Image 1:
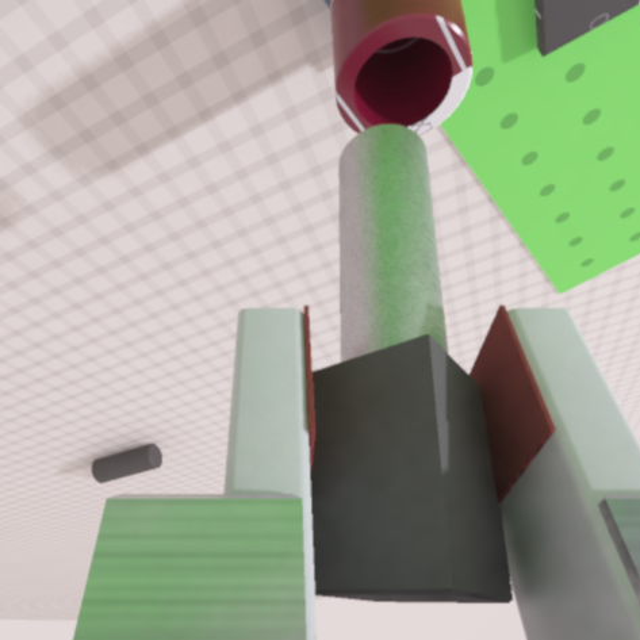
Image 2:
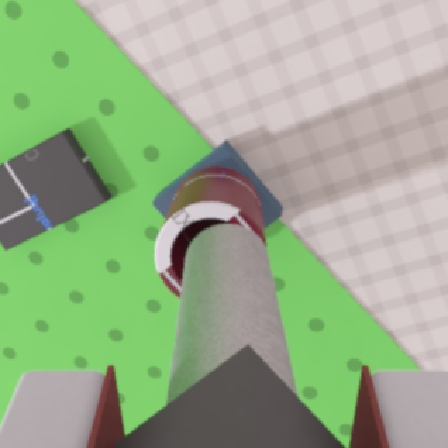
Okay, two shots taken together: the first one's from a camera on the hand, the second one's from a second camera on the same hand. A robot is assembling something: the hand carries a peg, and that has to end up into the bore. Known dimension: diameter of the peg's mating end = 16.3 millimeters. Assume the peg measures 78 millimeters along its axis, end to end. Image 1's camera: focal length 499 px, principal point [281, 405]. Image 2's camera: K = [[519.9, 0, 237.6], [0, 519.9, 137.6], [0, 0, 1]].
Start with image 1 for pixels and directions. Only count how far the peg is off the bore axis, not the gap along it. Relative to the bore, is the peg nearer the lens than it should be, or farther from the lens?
Farther
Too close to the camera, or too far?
Too far.
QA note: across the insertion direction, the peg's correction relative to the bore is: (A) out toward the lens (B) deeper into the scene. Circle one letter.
A
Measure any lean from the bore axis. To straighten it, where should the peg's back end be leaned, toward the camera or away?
It should be leaned away from the camera.
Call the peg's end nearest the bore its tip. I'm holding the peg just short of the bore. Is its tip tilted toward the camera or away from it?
Away from the camera.
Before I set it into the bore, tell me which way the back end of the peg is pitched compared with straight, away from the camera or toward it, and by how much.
Toward the camera by 3°
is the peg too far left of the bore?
yes
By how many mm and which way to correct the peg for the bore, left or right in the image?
5.0 mm right
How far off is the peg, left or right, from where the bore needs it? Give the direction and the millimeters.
5.0 mm left
